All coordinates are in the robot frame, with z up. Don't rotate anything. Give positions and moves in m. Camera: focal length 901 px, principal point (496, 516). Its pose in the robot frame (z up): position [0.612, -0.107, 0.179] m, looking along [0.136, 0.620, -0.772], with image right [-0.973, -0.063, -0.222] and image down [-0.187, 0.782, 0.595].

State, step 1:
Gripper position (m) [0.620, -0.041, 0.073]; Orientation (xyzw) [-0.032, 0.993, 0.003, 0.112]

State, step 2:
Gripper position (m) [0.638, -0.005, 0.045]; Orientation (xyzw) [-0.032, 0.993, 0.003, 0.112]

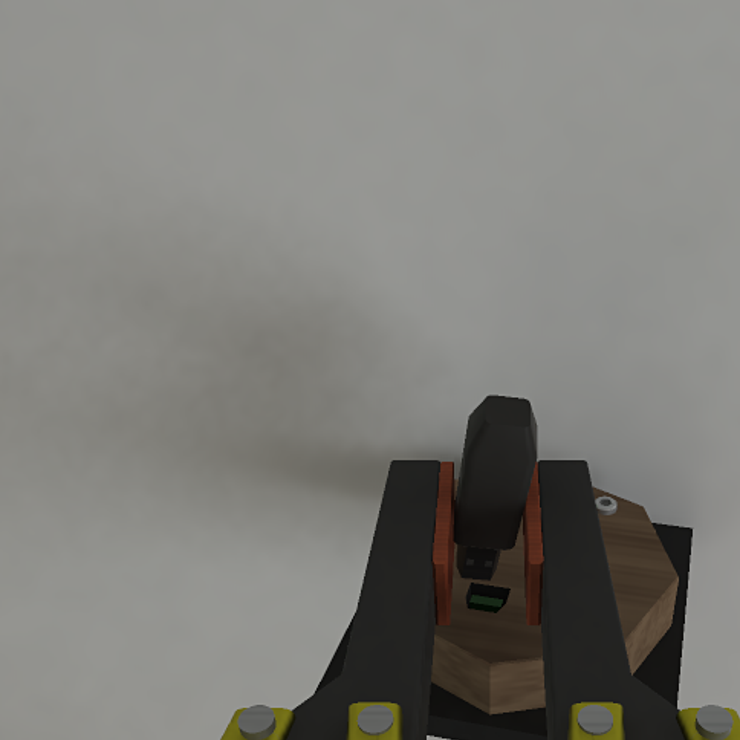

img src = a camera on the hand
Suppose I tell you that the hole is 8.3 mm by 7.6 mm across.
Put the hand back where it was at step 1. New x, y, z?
[0.620, -0.041, 0.073]
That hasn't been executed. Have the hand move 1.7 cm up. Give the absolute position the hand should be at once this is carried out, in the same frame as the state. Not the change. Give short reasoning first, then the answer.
Now at [0.638, -0.005, 0.045]
Move by [0.000, 0.000, 0.017]
x: 0.638 + 0.000 = 0.638
y: -0.005 + 0.000 = -0.005
z: 0.045 + 0.017 = 0.062
=> [0.638, -0.005, 0.062]
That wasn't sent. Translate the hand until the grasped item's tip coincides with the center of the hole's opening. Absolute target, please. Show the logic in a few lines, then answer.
Now at [0.638, -0.005, 0.045]
Move by [-0.003, 0.007, 0.002]
x: 0.638 - 0.003 = 0.635
y: -0.005 + 0.007 = 0.002
z: 0.045 + 0.002 = 0.047
=> [0.635, 0.002, 0.047]
